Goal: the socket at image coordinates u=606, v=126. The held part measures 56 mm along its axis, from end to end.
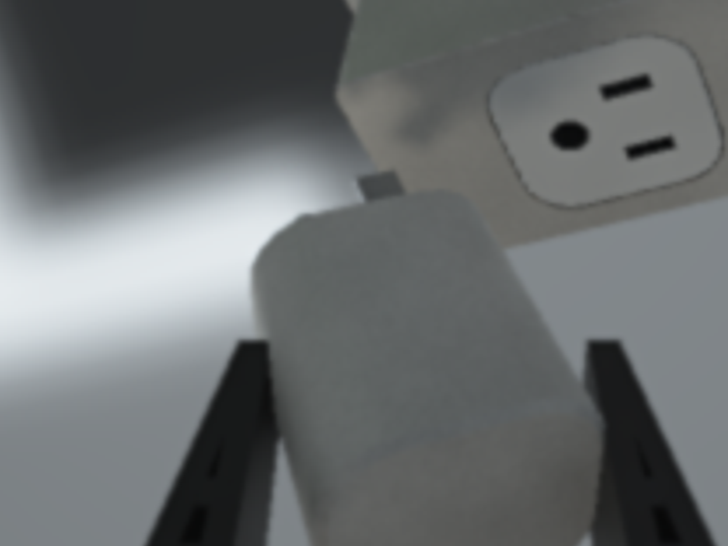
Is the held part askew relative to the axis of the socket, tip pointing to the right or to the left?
Left
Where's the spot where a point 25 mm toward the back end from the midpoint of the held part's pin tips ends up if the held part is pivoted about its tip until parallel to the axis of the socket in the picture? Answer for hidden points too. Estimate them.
[316, 347]
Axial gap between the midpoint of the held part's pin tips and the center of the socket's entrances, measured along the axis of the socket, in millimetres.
12.9 mm
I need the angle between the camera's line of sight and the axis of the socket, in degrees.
39.8
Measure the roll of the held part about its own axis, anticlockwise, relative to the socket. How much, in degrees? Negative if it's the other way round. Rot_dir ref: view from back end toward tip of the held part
-23.4
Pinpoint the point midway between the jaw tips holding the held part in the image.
[428, 386]
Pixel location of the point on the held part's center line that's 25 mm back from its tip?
[389, 329]
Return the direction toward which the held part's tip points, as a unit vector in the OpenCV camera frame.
[-0.31, -0.48, 0.82]
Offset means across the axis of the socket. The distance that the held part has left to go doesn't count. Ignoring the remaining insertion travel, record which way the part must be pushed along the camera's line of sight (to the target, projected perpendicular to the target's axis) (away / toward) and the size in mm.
Toward, 10.4 mm
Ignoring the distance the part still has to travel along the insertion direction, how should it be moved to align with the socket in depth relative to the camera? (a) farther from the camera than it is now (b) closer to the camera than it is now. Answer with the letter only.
b
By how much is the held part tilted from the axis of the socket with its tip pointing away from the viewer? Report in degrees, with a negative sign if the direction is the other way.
5.9
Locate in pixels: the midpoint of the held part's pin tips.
[342, 216]
